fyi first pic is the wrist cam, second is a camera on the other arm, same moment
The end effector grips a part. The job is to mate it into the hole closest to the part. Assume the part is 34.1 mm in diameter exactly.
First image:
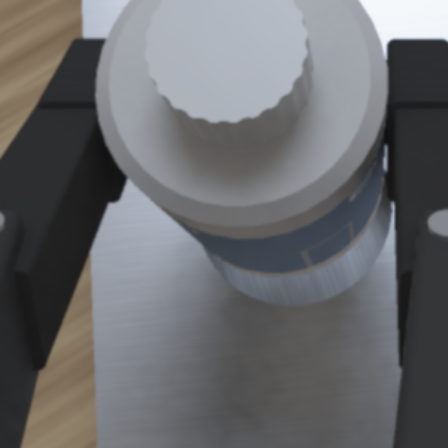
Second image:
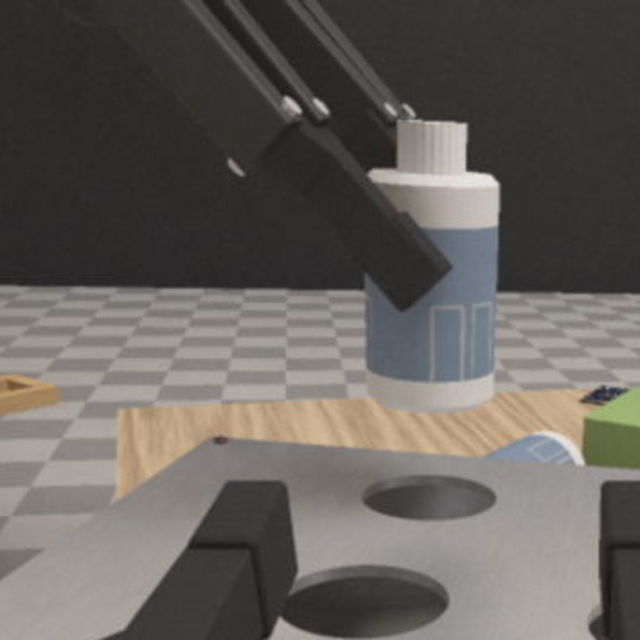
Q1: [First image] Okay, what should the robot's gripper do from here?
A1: It's lined up and straight, so guide it straight in.
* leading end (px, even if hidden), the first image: [281, 176]
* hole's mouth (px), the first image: [294, 205]
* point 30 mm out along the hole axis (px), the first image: [281, 174]
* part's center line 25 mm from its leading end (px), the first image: [267, 142]
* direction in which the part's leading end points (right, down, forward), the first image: [0.00, 0.27, 0.96]
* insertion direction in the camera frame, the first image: [0.00, 0.27, 0.96]
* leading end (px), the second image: [430, 398]
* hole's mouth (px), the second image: [429, 496]
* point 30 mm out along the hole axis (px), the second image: [430, 392]
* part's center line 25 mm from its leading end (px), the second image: [430, 306]
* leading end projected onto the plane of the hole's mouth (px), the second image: [429, 496]
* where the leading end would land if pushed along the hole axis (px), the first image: [293, 205]
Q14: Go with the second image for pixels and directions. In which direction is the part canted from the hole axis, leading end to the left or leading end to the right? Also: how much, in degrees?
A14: 0.1° right
